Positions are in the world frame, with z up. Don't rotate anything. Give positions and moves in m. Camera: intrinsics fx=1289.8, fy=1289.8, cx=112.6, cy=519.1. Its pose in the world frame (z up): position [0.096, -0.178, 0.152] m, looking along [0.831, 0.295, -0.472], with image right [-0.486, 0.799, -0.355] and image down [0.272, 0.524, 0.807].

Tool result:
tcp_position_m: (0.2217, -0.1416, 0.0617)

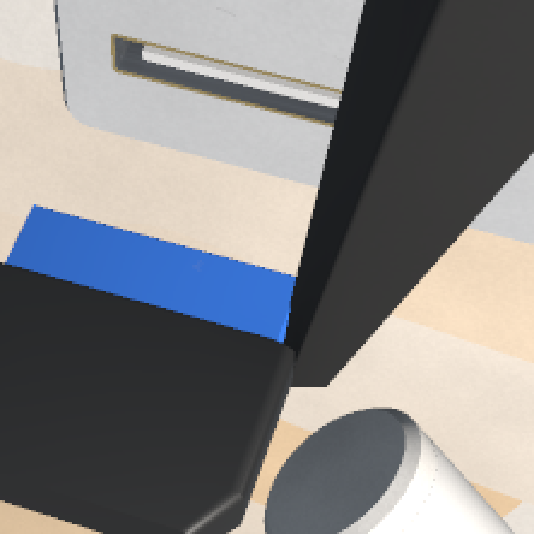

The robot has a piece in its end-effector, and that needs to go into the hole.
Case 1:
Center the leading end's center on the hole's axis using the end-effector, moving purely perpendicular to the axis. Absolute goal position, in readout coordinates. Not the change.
(0.2218, -0.1416, 0.0617)

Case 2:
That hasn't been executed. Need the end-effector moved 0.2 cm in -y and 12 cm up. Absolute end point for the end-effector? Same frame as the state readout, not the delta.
(0.2217, -0.1436, 0.1817)
